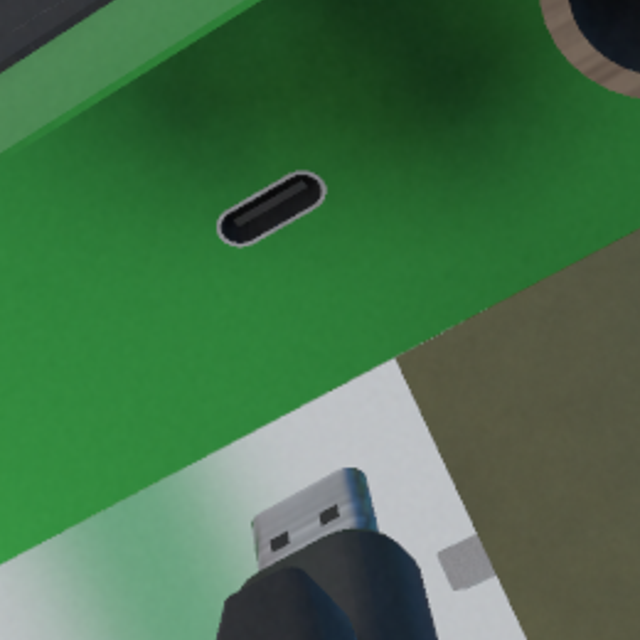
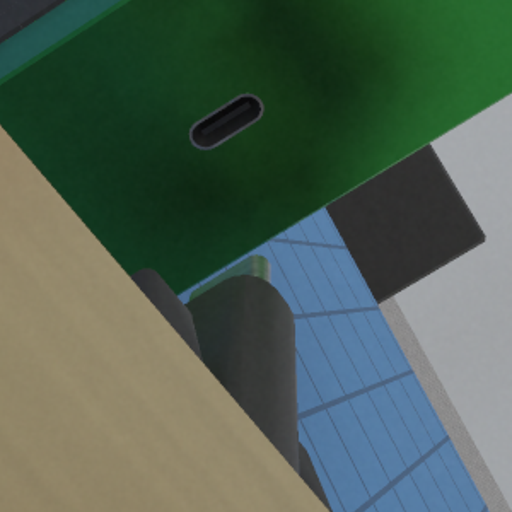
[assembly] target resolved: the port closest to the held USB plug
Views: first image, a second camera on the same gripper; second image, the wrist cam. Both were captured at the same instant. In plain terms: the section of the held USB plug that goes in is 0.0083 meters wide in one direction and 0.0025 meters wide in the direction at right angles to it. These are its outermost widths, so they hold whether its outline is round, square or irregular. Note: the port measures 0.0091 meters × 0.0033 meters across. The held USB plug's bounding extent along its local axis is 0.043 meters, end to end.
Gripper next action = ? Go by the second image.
Swing the held USB plug's rear end 4° right and 3° away from the camera, pivoting on its leading end. Move the held USB plug 0.6 mm right. Then push it straight in.
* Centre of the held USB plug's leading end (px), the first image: (307, 499)
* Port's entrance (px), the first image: (270, 209)
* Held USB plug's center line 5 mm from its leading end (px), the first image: (319, 560)
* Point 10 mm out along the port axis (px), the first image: (278, 282)
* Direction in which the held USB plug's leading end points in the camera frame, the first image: [-0.07, -0.59, 0.81]
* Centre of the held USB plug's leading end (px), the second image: (229, 282)
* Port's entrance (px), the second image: (226, 121)
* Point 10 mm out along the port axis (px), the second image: (228, 162)
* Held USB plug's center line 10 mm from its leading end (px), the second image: (224, 348)
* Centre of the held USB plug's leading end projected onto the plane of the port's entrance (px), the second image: (221, 118)
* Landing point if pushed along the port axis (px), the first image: (277, 213)
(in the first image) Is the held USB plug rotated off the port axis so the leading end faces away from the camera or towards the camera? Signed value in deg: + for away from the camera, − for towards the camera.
-4
